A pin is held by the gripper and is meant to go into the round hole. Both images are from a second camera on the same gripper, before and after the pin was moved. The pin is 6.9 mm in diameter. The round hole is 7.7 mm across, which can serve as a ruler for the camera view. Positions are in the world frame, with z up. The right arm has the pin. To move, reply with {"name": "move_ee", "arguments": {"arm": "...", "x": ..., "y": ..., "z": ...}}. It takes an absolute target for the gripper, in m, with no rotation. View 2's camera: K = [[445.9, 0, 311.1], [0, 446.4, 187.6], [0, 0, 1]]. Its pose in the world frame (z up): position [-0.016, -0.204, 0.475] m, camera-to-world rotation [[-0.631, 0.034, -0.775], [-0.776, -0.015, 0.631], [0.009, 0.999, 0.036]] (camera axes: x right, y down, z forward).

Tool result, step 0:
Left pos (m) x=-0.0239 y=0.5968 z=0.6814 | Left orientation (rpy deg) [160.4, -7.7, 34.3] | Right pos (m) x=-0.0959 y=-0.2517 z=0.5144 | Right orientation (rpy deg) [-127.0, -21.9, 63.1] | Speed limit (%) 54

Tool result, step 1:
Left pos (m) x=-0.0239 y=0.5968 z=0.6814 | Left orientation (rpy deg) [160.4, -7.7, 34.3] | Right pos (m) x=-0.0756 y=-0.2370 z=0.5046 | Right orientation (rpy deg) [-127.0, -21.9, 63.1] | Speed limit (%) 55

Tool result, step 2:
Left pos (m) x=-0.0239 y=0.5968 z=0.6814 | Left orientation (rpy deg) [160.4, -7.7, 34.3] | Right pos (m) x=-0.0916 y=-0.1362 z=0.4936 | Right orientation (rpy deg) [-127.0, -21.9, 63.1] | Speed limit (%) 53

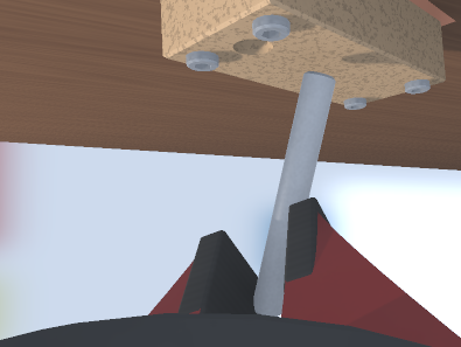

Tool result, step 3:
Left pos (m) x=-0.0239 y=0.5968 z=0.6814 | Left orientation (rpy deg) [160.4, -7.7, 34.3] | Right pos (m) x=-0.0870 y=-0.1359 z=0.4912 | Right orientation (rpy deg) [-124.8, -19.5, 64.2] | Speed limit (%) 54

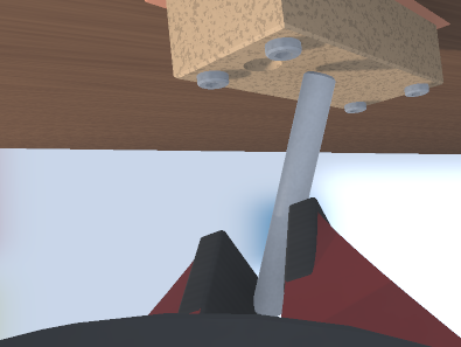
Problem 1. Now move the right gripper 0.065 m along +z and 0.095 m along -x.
{"name": "move_ee", "arguments": {"arm": "right", "x": -0.1820, "y": -0.1359, "z": 0.5562}}

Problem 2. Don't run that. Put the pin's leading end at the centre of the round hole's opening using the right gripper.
{"name": "move_ee", "arguments": {"arm": "right", "x": -0.0757, "y": -0.1303, "z": 0.4903}}
